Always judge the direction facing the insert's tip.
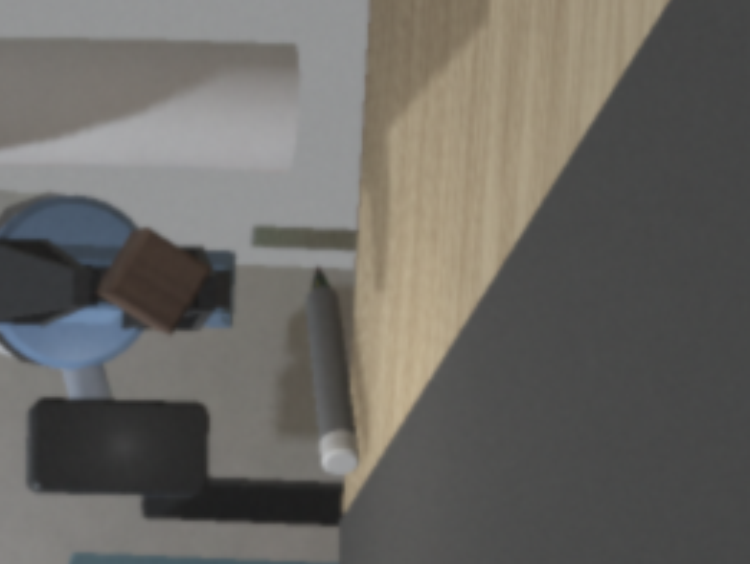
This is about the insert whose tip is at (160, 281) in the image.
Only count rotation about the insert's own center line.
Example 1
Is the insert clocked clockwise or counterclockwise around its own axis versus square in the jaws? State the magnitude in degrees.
30° clockwise
